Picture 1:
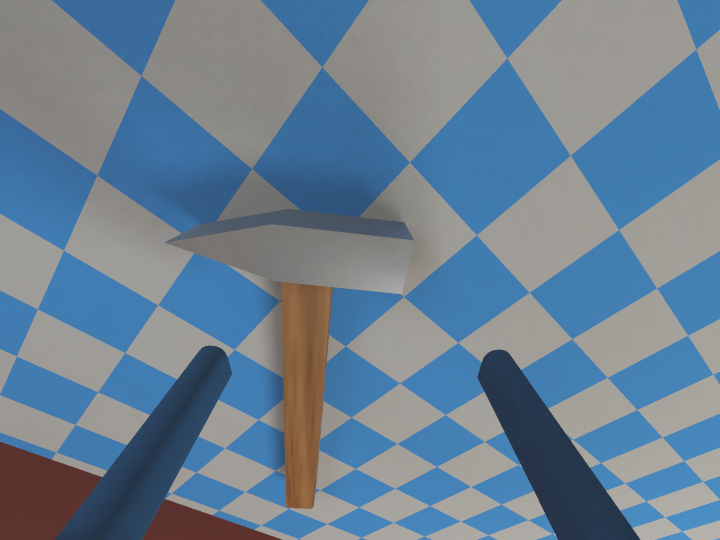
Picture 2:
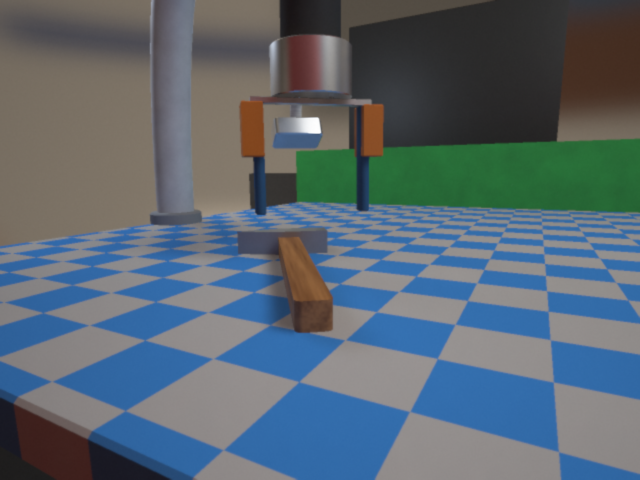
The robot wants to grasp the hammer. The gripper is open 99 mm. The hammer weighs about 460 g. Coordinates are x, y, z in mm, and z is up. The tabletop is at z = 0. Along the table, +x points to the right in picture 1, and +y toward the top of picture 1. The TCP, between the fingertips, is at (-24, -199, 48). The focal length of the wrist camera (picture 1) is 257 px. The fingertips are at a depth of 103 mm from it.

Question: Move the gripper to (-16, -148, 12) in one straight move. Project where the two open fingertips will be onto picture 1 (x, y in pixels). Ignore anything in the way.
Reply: (258, 211) and (484, 215)

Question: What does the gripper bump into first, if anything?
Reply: The hammer

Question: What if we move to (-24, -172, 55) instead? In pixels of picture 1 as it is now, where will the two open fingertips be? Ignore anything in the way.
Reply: (203, 316) and (504, 321)

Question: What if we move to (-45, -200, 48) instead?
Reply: (178, 363) and (426, 367)
